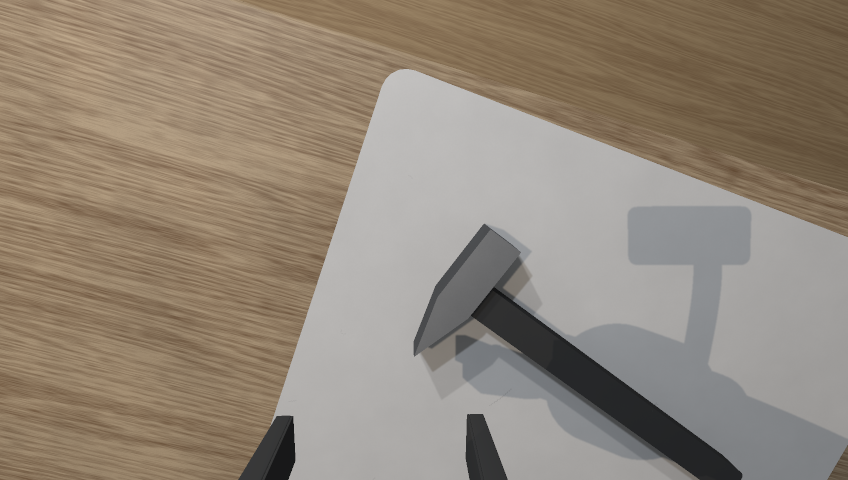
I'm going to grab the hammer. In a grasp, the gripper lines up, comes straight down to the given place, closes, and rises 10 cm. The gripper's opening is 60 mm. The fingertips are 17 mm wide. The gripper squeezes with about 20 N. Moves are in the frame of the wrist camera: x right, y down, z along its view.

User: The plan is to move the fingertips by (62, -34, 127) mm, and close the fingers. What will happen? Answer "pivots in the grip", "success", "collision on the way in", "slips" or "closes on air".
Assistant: collision on the way in

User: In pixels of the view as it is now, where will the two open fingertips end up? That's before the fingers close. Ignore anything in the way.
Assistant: (450, 294) and (544, 294)

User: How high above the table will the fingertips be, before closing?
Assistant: 15 mm
